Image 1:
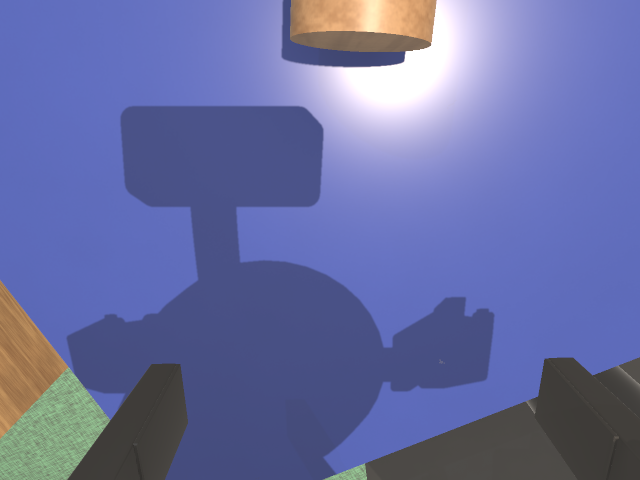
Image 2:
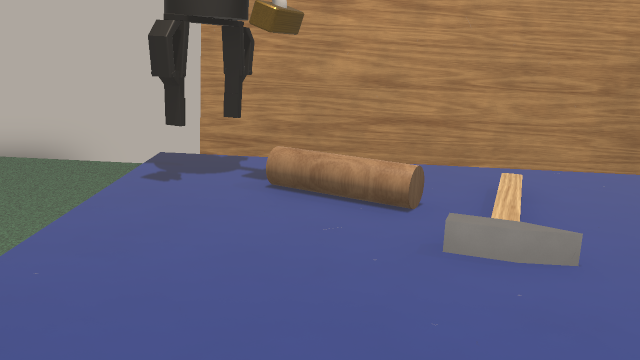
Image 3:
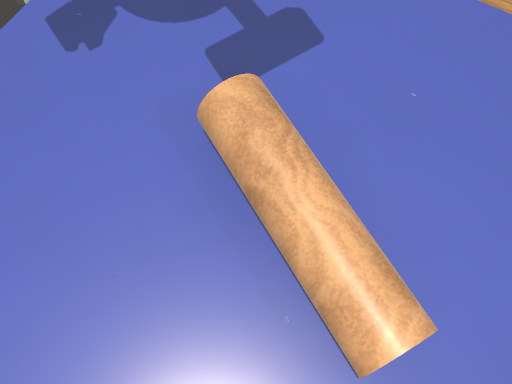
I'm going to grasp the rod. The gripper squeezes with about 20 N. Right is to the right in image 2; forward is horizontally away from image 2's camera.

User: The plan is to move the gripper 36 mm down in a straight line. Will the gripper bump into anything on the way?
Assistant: No
